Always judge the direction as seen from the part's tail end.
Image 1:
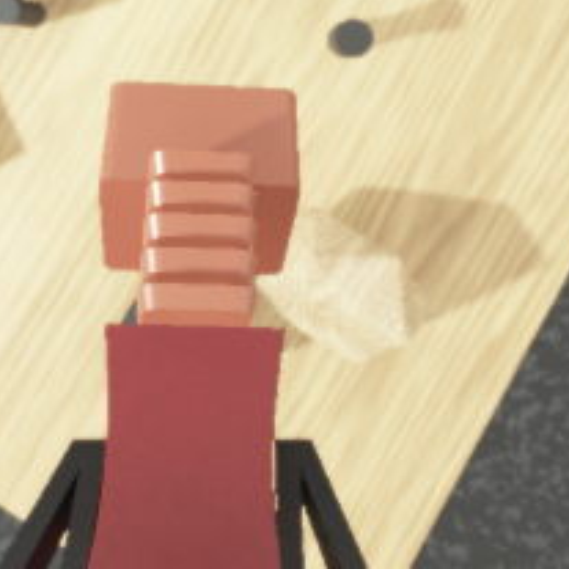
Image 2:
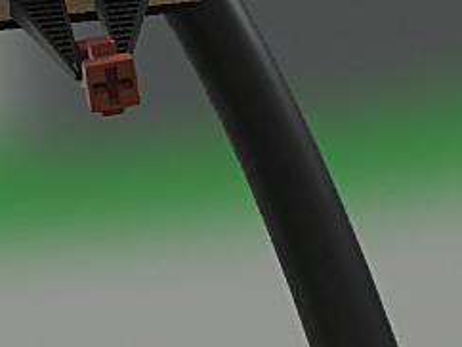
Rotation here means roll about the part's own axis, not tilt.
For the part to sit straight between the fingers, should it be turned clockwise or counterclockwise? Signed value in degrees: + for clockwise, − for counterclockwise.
-5

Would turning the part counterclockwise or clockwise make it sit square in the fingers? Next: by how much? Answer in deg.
counterclockwise, 5°
